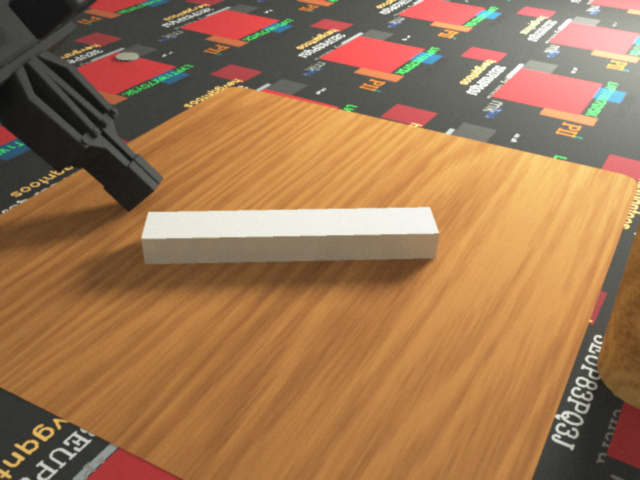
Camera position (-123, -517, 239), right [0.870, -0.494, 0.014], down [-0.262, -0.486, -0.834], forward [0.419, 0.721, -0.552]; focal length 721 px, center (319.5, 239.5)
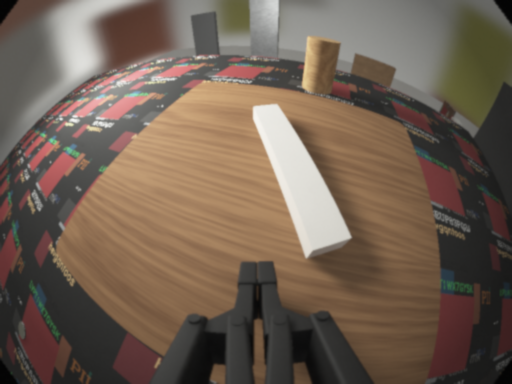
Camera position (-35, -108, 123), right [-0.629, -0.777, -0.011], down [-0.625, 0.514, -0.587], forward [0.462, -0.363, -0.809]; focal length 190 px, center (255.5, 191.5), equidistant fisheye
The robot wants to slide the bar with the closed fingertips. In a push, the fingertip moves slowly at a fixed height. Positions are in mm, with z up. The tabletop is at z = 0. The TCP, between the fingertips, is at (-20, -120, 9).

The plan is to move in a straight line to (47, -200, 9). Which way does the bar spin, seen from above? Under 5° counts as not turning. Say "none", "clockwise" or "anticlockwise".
none

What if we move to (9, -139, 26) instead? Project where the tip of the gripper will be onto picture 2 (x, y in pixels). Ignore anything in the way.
(252, 215)
